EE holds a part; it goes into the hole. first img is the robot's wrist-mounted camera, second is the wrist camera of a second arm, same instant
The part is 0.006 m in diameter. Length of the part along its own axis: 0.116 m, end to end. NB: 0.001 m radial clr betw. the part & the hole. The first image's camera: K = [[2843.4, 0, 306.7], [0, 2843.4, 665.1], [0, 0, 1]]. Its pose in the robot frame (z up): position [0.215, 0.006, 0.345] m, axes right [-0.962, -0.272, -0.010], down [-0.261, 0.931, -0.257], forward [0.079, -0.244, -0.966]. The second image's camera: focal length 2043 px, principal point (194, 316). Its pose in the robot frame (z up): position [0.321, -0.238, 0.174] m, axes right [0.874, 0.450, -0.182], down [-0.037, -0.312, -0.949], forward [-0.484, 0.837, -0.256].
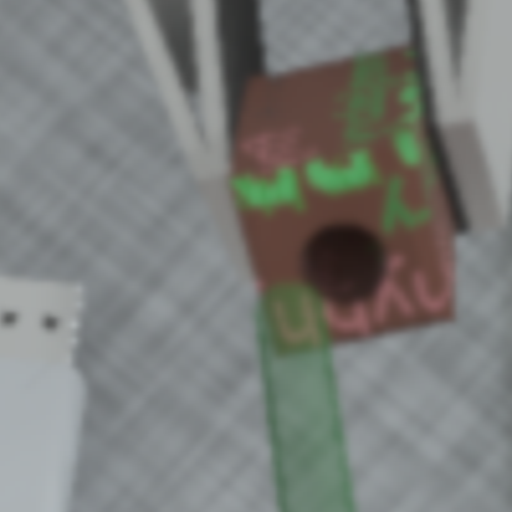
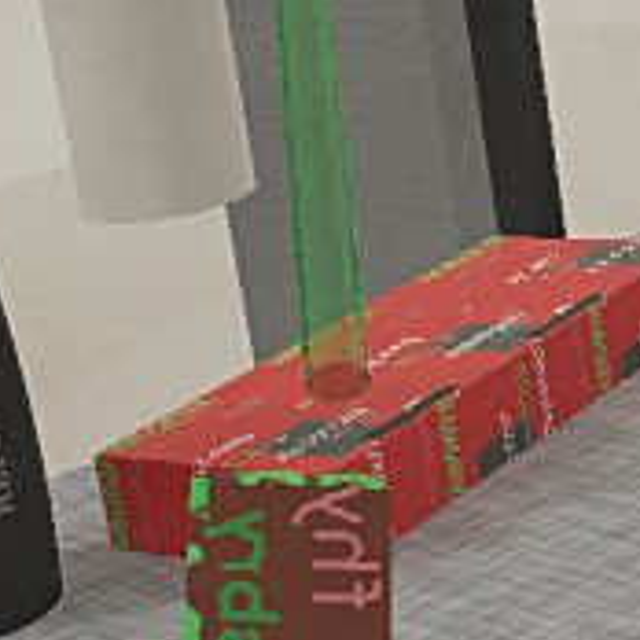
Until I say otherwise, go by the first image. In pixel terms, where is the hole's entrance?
(344, 264)
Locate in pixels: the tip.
(289, 312)
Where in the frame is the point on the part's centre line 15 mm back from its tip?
(303, 416)
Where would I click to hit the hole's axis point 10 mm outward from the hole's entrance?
(339, 307)
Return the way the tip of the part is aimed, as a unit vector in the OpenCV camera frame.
[-0.08, -0.66, 0.75]
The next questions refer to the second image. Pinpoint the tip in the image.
(338, 382)
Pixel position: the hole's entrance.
(289, 506)
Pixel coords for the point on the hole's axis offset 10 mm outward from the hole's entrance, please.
(292, 403)
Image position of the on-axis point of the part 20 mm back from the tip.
(323, 220)
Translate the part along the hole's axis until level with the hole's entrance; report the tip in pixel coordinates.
(336, 503)
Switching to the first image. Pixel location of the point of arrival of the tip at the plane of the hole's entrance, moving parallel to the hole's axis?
(296, 262)
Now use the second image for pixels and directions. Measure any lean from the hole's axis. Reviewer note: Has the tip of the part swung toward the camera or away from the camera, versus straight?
The tip has swung 13° toward the camera.
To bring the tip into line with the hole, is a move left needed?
Yes
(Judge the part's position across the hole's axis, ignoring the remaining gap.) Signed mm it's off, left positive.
-4.1 mm
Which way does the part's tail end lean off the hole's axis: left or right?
Left
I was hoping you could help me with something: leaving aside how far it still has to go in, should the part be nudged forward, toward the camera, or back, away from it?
back
